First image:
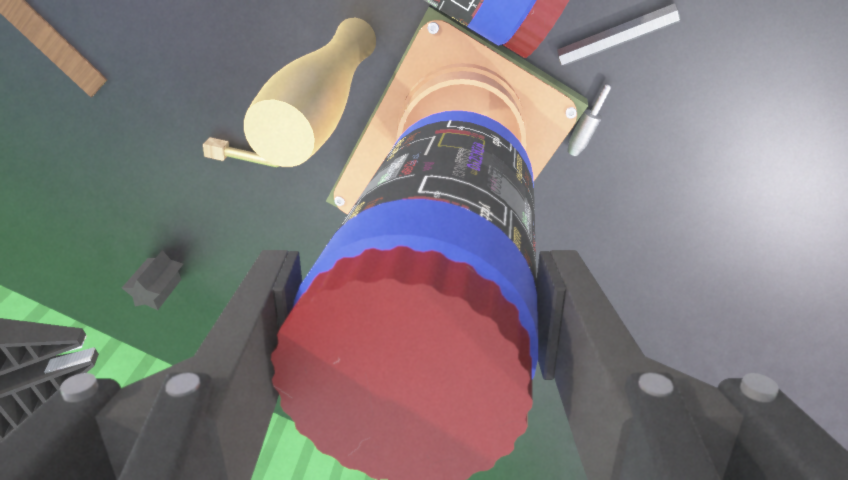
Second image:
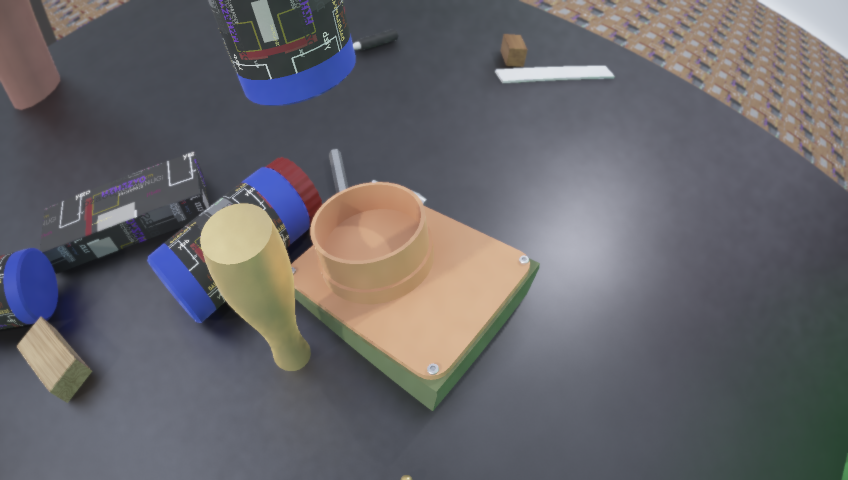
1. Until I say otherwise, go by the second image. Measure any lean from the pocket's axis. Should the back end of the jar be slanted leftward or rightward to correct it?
It should be slanted rightward.
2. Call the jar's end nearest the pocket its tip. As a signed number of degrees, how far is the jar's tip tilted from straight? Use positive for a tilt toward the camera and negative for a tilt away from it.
-5°
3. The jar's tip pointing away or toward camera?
away
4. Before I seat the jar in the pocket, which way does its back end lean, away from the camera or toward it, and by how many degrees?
Toward the camera, by 5 degrees.
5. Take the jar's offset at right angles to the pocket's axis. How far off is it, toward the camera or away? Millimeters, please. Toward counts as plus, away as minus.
-6.0 mm
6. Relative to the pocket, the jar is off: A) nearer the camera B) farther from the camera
B
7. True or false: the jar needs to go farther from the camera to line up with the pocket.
False
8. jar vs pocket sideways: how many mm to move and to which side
12.8 mm, right
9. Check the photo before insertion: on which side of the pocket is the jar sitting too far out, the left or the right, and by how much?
The left, 12.8 mm
